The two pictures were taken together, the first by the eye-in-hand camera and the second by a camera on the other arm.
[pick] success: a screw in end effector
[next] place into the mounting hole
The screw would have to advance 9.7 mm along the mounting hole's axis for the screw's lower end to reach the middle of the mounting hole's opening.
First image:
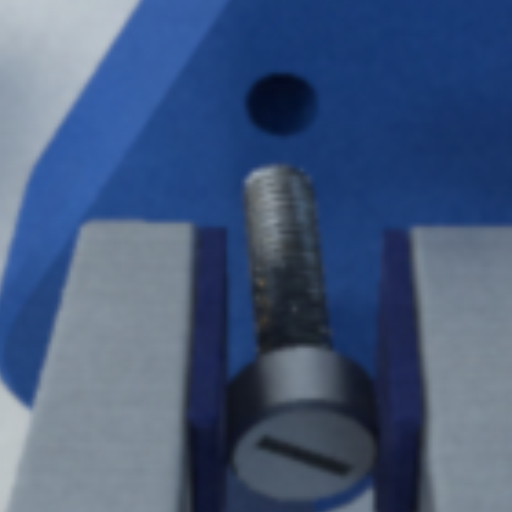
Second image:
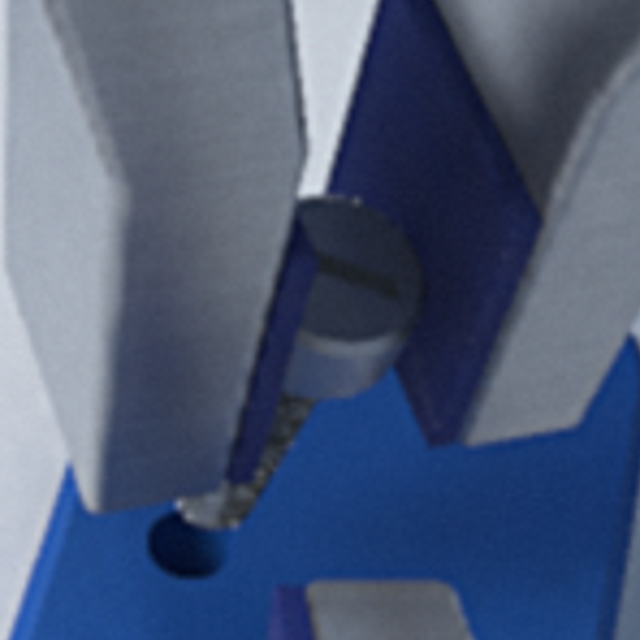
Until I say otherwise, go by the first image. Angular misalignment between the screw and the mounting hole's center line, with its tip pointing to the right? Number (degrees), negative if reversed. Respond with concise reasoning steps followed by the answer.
Tip at [278, 189]
20 mm back along its center line: [295, 368]
If it were straight, that would be at [269, 337]
The difference has a component of 28.5 px to the right
At about 13.34 px/mm, that's 28.5 / 13.34 = 2.1 mm
Its rear end leans asin(2.1 / 20) = 6° that way, so its tip points to the left
Answer: -6
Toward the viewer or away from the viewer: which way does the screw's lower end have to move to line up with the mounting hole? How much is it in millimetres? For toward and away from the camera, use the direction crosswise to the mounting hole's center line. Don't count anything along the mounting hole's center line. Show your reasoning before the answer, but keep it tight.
The first image: tip at [278, 189], mounting hole at [282, 104]
The second image: tip at [213, 494], mounting hole at [188, 544]
Let g be the gap along the axis, d the offset away from the first image's camera, and s the offset to the right in the first image
s ≈ 0.1 mm
In the first image it looks 7.0 mm out along the axis: 0.51 g + 0.86 d = 7.0
In the second image it looks 3.8 mm out along the axis: 0.58 g - 0.75 d + 0.33 s = 3.8
Solving: g = 9.6 mm, d = 2.4 mm
Answer: toward, 2.4 mm
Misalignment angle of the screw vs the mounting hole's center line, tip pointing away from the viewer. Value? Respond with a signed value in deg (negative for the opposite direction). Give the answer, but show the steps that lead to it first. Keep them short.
If it were straight, the screw would be seen about 33° from end-on
It's seen about 43° from end-on
Its rear end leans 43 - 33 = 10° away from the viewer, so its tip points toward the viewer
Answer: -10
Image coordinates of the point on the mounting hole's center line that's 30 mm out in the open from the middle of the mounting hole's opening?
[270, 314]
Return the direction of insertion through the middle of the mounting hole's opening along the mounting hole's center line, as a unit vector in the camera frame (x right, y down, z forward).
[0.03, -0.59, 0.80]
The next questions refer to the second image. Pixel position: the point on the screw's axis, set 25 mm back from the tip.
[320, 301]
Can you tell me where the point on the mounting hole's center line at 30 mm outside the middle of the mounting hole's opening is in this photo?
[239, 275]
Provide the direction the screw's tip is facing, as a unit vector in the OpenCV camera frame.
[-0.16, 0.40, 0.90]
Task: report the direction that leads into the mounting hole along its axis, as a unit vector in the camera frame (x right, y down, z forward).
[-0.02, 0.52, 0.85]
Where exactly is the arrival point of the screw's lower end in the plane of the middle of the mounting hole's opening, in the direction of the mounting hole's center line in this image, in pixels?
[198, 570]
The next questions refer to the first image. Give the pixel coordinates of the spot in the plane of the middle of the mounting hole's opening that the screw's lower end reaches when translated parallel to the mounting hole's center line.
[281, 128]
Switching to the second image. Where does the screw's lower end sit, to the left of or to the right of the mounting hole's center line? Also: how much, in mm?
right, 1.0 mm
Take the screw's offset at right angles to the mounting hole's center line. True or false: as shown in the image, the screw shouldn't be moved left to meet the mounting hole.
False
